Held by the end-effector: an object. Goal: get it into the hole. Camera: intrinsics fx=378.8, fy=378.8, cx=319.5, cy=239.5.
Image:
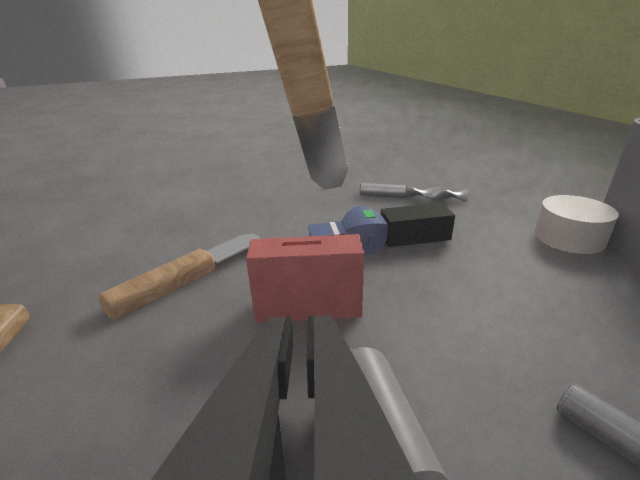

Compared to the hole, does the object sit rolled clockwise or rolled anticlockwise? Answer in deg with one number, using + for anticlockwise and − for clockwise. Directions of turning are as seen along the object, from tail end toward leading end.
-3

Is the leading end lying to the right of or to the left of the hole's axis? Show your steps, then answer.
Leading end at x=332, y=187, hole at x=301, y=243
Gap along the axis ≈ 28.8 mm
Pushed straight in, it lands at x=333, y=241
Its miss has a component of 31.8 px to the right
Scale that way ≈ 1.99 px/mm
Offset = 31.8 / 1.99 = 16.0 mm
Answer: Right

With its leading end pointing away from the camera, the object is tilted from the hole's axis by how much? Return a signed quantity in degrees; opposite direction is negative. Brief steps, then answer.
If it were straight, the object would be seen about 68° from end-on
It's seen about 54° from end-on
Its tail end leans 68 - 54 = 14° nearer to the camera, so its leading end points further from the camera
Answer: 14

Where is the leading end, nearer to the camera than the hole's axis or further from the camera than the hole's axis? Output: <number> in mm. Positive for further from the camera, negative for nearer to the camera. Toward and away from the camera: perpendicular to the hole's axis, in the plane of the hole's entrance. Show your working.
Leading end at x=332, y=187, hole at x=301, y=243
Gap along the axis ≈ 28.8 mm
Pushed straight in, it lands at x=333, y=241
Its miss has a component of 0.6 px further from the camera
Scale that way ≈ 1.0 px/mm
Offset = 0.6 / 1.0 = 0.6 mm
Answer: 0.6

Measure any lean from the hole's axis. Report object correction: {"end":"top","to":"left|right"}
{"end":"top","to":"right"}

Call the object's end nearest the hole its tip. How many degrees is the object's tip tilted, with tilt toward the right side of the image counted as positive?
11°

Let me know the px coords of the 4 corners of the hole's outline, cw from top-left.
x=282, y=242, x=321, y=240, x=321, y=244, x=282, y=245

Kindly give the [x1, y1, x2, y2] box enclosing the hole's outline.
[282, 240, 321, 245]

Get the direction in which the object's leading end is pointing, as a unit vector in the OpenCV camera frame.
[0.22, 0.69, 0.69]

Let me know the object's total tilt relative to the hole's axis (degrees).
19°
